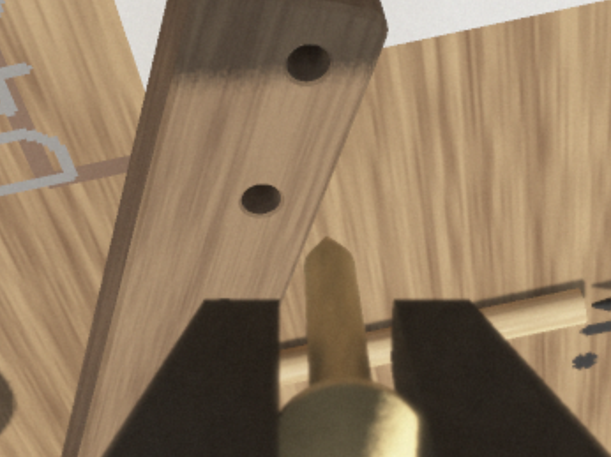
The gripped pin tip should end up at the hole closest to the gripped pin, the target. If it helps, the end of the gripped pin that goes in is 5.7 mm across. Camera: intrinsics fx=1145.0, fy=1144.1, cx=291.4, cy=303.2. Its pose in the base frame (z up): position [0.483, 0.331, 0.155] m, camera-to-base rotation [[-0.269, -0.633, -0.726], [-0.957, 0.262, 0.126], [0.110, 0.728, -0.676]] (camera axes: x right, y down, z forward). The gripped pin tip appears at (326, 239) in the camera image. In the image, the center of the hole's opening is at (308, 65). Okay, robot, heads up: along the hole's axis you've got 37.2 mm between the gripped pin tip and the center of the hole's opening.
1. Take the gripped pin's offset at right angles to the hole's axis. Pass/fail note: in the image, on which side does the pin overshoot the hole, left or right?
Left
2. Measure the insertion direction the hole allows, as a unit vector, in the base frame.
[0.00, 0.00, -1.00]
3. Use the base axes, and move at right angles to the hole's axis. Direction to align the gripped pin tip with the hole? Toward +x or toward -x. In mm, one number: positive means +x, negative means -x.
-2.3
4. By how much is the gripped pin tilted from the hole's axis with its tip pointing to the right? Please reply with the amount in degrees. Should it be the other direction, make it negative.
2
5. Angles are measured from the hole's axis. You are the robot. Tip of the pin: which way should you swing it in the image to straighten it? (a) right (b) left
b
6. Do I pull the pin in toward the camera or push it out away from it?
Push it out away from the camera, 2.1 mm.
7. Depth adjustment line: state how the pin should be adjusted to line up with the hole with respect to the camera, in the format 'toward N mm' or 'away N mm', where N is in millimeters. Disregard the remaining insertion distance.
away 2.1 mm
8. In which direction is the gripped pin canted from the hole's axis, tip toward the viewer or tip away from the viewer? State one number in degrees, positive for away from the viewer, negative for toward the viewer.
24
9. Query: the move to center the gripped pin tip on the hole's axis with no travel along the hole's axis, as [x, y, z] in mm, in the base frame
[-2.3, -1.8, 0.0]
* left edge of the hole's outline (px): (286, 69)
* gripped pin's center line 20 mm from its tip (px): (333, 309)
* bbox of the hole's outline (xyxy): [286, 46, 330, 83]
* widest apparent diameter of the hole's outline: 44 px
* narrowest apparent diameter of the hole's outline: 36 px
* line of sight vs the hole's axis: 36 deg
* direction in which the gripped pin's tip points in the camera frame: [-0.01, -0.40, 0.91]
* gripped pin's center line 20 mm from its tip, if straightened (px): (351, 369)
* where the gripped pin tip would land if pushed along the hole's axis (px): (292, 55)
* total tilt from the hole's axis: 24 deg
